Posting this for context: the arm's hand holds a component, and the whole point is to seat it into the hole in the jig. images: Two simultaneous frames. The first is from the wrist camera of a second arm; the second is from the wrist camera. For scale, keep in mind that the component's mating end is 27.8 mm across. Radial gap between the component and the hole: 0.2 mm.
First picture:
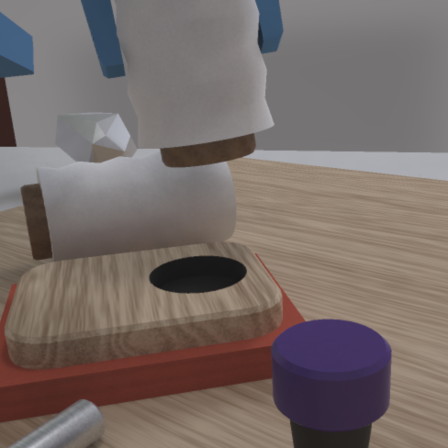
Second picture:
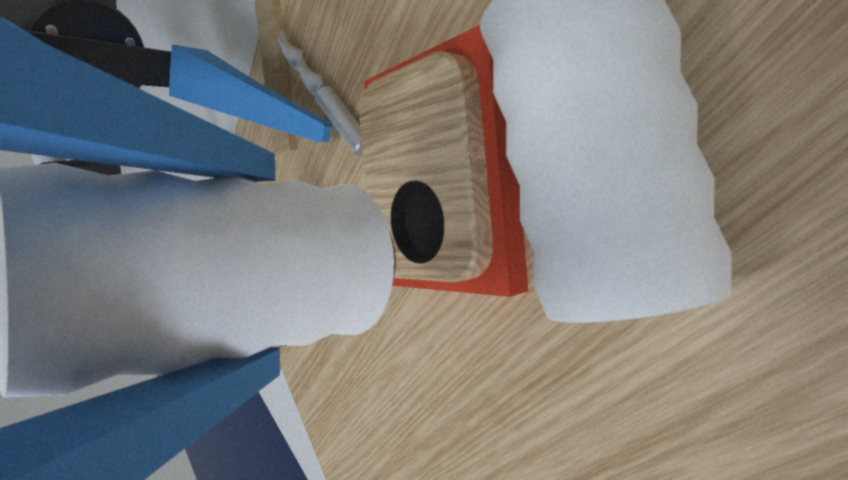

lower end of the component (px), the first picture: [209, 157]
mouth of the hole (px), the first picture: [198, 273]
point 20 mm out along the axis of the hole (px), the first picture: [192, 206]
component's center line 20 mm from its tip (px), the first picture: [198, 87]
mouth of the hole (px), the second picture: [415, 222]
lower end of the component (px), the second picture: [364, 258]
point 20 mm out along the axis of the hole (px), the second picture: [366, 228]
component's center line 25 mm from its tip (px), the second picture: [280, 263]
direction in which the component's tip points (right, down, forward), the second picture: [0.70, -0.03, 0.71]
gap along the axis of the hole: 30.5 mm
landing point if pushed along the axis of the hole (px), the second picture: [444, 245]
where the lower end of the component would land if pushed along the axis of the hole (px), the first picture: [216, 254]

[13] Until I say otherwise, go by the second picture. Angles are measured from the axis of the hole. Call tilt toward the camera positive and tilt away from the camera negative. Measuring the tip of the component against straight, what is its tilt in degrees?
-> -4.8°

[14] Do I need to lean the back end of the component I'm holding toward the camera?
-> No.

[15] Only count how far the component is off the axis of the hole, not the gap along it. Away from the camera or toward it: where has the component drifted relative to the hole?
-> Toward it

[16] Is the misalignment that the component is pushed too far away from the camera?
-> No

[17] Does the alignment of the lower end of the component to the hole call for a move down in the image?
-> no

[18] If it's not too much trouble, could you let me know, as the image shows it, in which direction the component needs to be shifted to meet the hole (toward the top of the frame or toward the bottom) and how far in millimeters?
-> Toward the top of the frame, 8.6 mm

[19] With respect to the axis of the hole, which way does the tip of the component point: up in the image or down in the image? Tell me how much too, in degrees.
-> 4.6° down

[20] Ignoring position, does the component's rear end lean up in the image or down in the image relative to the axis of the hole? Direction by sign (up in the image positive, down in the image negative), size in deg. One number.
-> 4.6
